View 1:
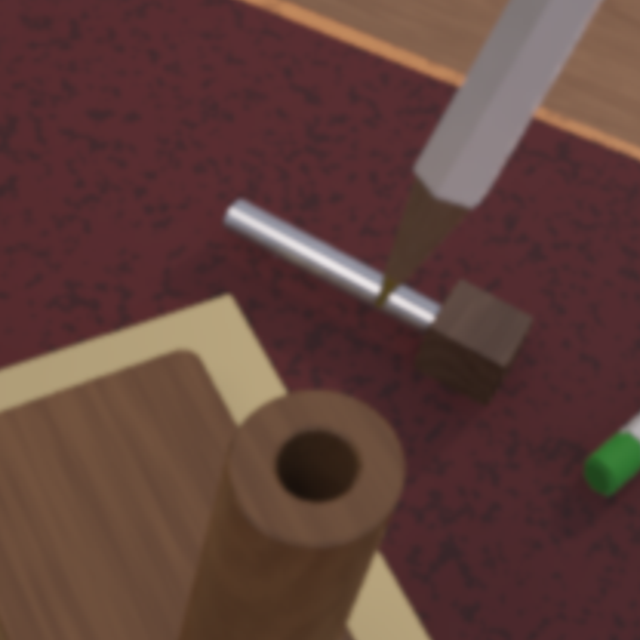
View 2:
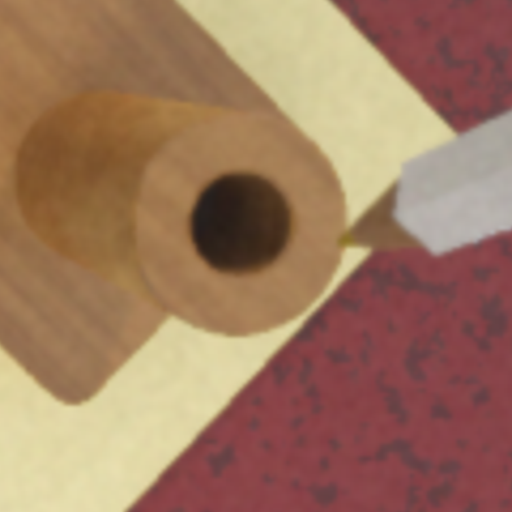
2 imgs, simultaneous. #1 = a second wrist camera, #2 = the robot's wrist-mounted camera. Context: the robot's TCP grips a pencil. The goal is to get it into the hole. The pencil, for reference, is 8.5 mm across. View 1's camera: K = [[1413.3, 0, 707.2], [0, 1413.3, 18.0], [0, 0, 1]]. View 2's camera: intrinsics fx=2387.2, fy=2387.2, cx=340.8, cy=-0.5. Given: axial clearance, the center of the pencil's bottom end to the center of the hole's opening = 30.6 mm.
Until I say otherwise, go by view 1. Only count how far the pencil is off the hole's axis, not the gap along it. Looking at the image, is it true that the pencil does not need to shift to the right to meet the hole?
Yes
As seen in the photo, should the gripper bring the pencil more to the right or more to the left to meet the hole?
It should bring it more to the left.
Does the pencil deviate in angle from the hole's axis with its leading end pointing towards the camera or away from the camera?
towards
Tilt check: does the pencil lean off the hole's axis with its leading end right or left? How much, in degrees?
10° left
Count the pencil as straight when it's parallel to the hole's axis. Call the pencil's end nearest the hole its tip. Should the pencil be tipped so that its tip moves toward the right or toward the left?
Its tip should move toward the right.
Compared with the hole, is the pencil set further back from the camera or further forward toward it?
Further back
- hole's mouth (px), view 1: [317, 463]
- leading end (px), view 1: [378, 304]
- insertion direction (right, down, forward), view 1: [-0.34, 0.73, 0.59]
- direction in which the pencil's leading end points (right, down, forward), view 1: [-0.50, 0.80, 0.33]
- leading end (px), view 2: [341, 242]
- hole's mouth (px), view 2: [241, 224]
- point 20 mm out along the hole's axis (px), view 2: [298, 243]
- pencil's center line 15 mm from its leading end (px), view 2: [424, 207]
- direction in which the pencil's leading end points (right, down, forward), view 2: [-0.43, 0.27, 0.86]
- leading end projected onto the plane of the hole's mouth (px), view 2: [249, 214]
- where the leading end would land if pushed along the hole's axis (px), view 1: [326, 458]
